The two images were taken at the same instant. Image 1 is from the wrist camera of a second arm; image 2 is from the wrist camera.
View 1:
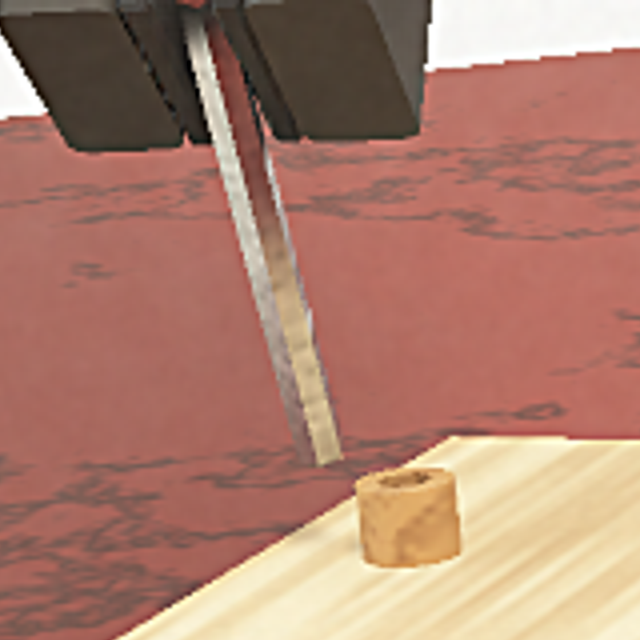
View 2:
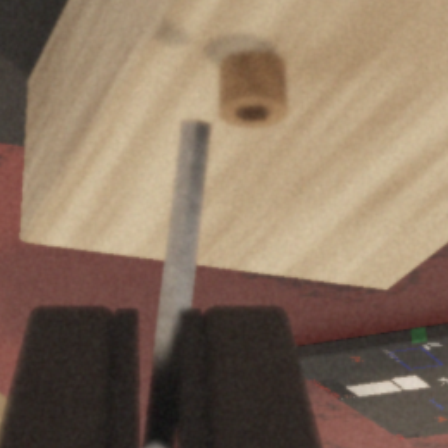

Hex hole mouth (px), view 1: (404, 480)
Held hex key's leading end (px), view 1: (322, 456)
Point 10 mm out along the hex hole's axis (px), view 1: (388, 328)
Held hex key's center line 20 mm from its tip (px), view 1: (247, 169)
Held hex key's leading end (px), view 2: (196, 123)
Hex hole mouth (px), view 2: (252, 113)
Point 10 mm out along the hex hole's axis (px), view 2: (253, 209)
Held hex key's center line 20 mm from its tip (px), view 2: (172, 331)
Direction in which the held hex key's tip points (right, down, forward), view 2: [0.12, -0.98, 0.18]
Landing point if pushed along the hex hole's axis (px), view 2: (196, 107)
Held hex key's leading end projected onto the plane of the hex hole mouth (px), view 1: (325, 481)
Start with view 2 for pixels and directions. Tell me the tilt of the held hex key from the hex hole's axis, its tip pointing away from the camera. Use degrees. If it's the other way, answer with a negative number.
-10.8
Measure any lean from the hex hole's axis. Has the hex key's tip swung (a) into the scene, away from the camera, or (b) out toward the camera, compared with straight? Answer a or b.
b
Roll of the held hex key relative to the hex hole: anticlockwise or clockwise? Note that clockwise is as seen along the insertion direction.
Anticlockwise
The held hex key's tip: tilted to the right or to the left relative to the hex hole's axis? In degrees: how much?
6.0 degrees right
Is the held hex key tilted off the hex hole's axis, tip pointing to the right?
Yes
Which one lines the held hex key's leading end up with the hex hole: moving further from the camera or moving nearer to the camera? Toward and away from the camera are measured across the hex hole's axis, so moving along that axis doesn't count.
Further
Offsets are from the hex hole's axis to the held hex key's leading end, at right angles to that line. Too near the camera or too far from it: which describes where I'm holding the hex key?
Too near the camera.
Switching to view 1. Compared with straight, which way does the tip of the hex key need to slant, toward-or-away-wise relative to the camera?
Toward the camera
